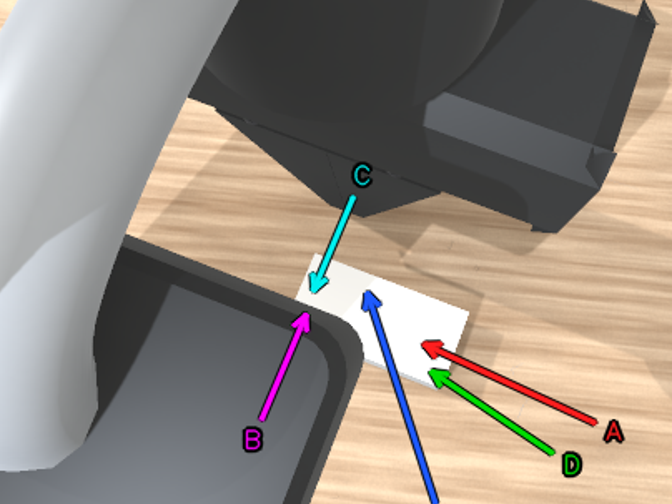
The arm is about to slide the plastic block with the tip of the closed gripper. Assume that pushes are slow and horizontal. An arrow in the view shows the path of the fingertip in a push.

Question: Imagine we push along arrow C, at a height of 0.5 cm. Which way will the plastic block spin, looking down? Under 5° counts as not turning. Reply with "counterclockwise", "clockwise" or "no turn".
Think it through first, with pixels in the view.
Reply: The push goes from (353, 197) to (313, 289).
In the view, it goes mostly down.
The center of mass is at (376, 322).
The push's line passes left of the center of mass.
Pushing down, left of the center of mass, turns it counterclockwise.
Answer: counterclockwise
